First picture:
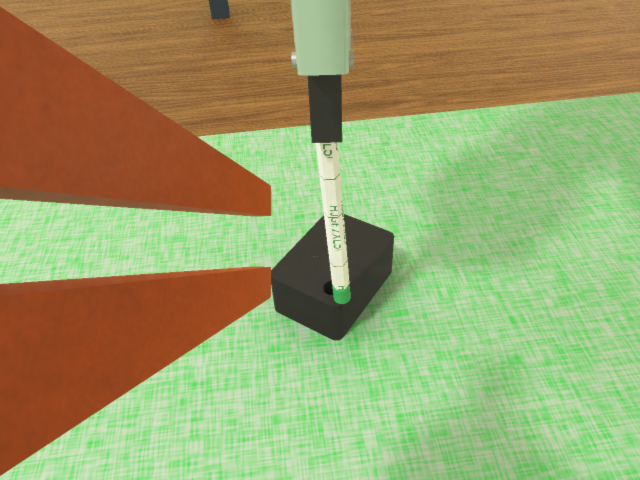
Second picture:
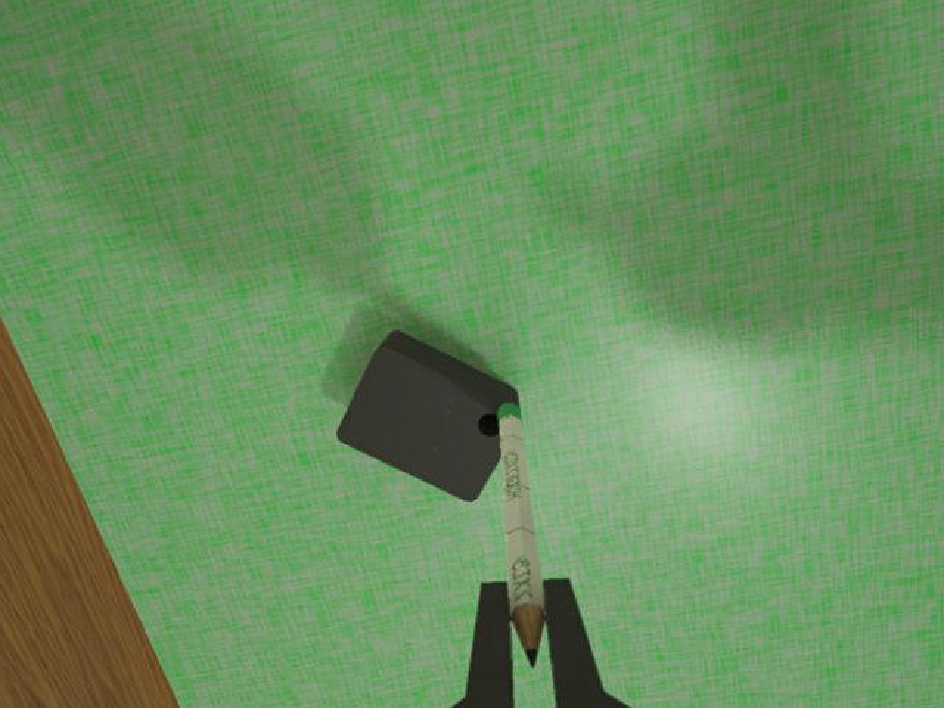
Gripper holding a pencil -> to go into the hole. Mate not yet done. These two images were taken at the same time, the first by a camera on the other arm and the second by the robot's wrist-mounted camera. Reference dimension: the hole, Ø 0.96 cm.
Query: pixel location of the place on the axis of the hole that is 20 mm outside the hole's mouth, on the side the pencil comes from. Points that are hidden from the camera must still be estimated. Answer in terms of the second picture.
(489, 447)
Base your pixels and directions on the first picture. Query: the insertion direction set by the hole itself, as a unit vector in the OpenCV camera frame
[0.04, 0.73, 0.69]
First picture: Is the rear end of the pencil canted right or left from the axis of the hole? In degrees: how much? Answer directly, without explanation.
3° left
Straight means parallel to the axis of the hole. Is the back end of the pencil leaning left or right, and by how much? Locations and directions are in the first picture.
Left, 3°
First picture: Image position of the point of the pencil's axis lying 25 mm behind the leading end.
(338, 264)
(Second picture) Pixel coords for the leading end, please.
(508, 411)
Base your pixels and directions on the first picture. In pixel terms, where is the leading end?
(342, 298)
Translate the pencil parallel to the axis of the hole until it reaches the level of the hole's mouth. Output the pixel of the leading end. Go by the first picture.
(342, 299)
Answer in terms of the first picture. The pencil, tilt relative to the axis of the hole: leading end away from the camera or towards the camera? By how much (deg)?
1° away
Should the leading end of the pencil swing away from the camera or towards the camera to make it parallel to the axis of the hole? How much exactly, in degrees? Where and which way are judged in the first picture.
1° towards
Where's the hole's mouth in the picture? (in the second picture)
(490, 425)
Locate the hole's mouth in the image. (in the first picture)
(332, 287)
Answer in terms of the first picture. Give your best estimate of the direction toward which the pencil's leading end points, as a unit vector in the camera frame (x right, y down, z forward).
[0.09, 0.72, 0.69]
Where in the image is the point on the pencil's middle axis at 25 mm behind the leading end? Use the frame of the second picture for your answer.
(511, 442)
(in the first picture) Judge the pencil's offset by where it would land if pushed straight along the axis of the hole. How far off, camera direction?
7.6 mm too close to the camera.
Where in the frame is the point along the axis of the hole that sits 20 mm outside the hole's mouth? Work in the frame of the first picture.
(331, 260)
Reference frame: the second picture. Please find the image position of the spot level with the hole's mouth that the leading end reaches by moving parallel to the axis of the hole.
(508, 411)
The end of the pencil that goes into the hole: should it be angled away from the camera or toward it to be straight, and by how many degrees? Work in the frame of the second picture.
Away from the camera, 3°
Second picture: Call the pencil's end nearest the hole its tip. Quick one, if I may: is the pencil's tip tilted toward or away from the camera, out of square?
Toward
